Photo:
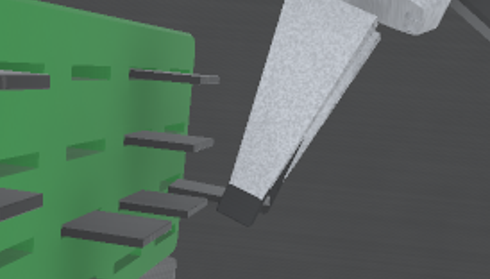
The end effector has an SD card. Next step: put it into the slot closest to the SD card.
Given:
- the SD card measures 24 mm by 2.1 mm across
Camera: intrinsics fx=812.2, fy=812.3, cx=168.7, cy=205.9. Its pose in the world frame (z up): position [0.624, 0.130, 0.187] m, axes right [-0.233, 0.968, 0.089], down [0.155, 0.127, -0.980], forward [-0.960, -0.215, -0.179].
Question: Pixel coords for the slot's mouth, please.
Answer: (170, 182)
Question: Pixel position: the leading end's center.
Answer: (172, 185)
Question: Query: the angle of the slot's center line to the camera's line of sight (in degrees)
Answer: 75
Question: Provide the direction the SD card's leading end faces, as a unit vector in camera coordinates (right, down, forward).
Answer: [-0.98, -0.19, 0.10]
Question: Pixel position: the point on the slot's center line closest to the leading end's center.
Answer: (175, 183)
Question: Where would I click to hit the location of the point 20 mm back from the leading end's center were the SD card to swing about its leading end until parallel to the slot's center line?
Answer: (232, 192)
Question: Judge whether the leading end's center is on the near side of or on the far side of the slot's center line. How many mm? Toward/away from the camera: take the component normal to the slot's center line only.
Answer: Hard to tell from this view: somewhere between 12.0 mm to the near side and 2.0 mm to the near side. I'd look again from closer, or from another side.
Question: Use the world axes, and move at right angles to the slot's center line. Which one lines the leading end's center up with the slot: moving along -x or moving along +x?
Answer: -x
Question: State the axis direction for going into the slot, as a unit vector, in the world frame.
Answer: [-0.04, -1.00, 0.00]
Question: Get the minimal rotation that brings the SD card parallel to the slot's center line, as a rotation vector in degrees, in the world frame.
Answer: [5, 0, -8]
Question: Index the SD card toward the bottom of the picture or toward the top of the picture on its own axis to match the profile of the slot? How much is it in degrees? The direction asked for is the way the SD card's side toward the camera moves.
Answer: 2 degrees down
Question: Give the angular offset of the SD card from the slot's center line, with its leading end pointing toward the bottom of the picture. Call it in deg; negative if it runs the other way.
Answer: -4
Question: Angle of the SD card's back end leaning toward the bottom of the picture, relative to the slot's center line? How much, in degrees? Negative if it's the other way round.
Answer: +4
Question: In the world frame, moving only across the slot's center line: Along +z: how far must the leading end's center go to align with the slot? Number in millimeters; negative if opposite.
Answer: +0.3
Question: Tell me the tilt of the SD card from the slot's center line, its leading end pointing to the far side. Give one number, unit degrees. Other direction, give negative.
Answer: -8
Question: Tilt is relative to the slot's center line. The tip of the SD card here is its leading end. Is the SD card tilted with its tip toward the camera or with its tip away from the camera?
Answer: It's tilted 8° with its tip toward the camera.
